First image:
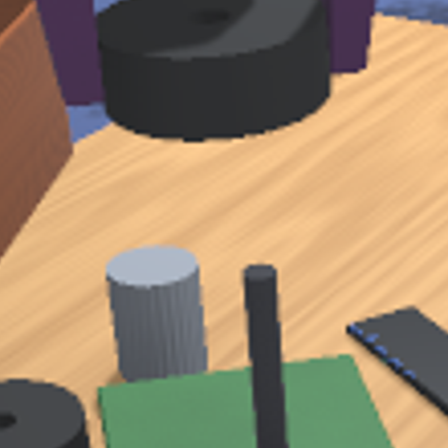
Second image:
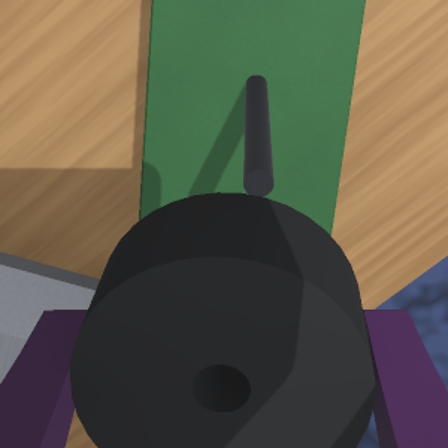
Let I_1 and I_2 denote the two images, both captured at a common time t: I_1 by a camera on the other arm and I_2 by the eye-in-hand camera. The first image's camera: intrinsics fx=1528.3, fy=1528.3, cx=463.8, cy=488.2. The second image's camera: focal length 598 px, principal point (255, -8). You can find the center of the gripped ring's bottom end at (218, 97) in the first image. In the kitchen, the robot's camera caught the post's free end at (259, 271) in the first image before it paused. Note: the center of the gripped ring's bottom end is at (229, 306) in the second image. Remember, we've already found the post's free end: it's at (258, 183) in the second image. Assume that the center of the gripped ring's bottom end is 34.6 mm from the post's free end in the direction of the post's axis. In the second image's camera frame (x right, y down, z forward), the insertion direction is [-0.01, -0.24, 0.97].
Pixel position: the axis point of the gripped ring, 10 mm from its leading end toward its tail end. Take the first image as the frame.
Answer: (211, 41)
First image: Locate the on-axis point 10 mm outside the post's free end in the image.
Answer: (255, 222)
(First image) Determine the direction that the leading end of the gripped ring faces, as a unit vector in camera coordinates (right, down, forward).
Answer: [0.03, 0.81, 0.58]
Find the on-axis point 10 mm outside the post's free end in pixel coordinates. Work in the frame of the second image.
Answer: (259, 212)
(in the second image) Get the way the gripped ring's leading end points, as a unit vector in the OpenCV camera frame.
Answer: [0.04, -0.24, 0.97]
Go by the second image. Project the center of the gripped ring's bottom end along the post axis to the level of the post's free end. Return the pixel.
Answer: (235, 183)
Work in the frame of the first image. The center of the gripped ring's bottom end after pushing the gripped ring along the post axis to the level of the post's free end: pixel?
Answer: (234, 275)
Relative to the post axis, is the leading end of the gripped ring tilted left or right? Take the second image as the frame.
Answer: Right
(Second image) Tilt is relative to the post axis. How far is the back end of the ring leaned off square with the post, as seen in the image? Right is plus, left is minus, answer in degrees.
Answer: -2.5°
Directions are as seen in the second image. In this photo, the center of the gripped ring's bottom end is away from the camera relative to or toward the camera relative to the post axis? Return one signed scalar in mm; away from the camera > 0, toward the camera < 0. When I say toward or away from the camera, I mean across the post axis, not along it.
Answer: -0.1
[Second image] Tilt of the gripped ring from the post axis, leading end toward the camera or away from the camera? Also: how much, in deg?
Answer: Toward, 0.1°
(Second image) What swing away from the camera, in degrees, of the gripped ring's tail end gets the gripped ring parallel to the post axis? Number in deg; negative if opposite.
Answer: -0.1
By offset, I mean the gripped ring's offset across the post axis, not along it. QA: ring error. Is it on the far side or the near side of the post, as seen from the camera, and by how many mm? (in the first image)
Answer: Near side, 0.9 mm
